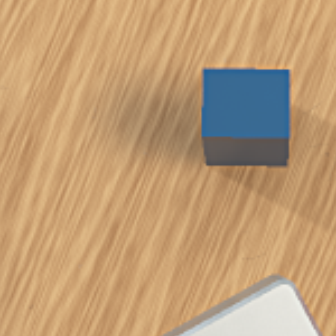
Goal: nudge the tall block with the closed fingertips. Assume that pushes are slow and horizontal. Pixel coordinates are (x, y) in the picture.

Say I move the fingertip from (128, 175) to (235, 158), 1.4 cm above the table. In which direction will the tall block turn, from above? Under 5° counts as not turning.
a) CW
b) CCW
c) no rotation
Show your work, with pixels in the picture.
In the picture, it goes mostly right.
The center of mass is at (246, 118). Projected to the push's height, it's at (246, 127).
The push's line passes below the center of mass.
Pushing right, below the center of mass, turns it counterclockwise.
Answer: b
